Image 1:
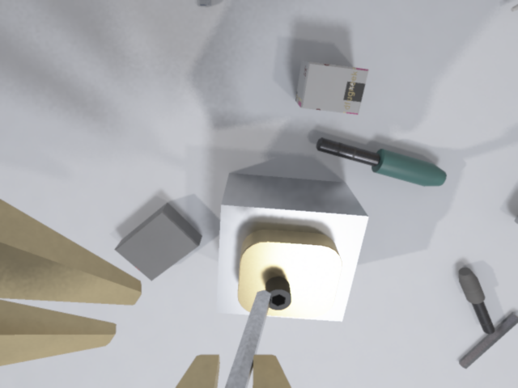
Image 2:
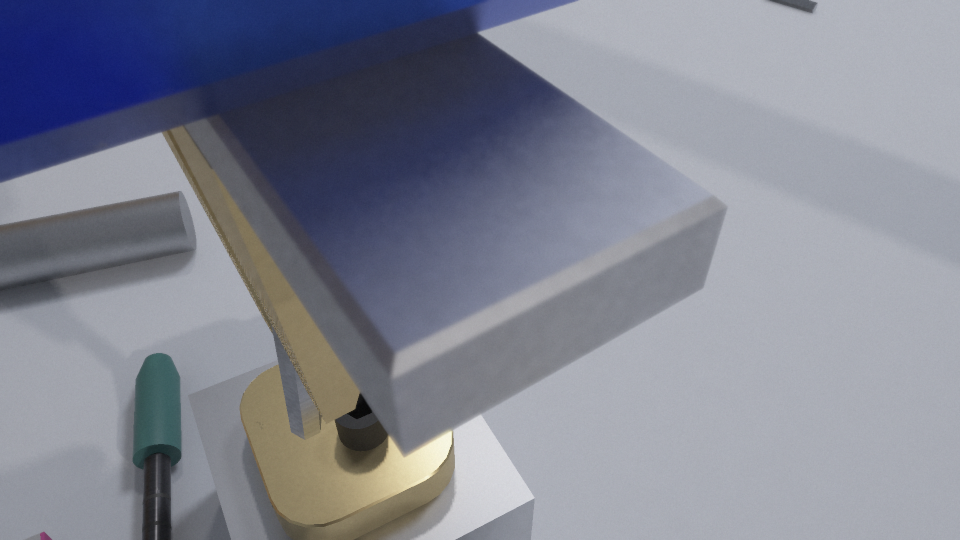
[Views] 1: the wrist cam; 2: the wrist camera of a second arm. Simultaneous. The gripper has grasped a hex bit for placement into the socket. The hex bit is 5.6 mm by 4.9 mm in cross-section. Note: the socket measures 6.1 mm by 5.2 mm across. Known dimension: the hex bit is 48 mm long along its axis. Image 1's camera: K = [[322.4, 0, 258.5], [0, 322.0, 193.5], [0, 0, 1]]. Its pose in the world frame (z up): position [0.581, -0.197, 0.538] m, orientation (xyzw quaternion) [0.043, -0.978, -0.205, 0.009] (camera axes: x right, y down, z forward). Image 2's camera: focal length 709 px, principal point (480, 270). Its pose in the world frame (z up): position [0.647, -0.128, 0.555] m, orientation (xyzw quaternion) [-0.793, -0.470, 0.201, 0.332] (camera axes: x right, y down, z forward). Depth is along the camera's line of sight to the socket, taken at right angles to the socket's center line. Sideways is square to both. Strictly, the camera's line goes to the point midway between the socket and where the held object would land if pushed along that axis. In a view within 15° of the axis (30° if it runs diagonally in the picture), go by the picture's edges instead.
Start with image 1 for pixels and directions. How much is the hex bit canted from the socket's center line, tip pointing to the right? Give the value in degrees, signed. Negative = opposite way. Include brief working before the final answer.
Tip at (264, 295)
30 mm back along its center line: (239, 375)
If it were straight, that would be at (265, 376)
The difference has a component of 26.3 px to the left
At about 3.89 px/mm, that's 26.3 / 3.89 = 6.8 mm
Its back end leans asin(6.8 / 30) = 13° that way, so its tip points to the right
So: 13
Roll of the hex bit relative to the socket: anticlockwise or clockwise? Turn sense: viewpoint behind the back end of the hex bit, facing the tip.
anticlockwise
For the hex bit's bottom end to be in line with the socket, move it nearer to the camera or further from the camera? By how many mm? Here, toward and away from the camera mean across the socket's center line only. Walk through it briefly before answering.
Image 1: tip at (264, 295), socket at (278, 300)
Image 2: tip at (306, 425), socket at (359, 406)
Let g be the gap along the axis, d the offset away from image 1's camera, and s the offset to the right in image 1
s ≈ -5.1 mm
In image 1 it looks -1.9 mm out along the axis: 0.67 g + 0.74 d + 0.02 s = -1.9
In image 2 it looks -9.3 mm across the axis (right is positive): 0.94 d - 0.34 s = -9.3
Solving: g = 10.3 mm, d = -11.7 mm
So: 11.7 mm further
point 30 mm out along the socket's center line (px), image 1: (284, 370)
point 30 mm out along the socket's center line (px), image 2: (335, 299)
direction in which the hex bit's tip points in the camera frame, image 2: [-0.14, 0.58, 0.80]
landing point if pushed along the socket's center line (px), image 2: (316, 457)
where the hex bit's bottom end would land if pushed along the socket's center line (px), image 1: (263, 276)
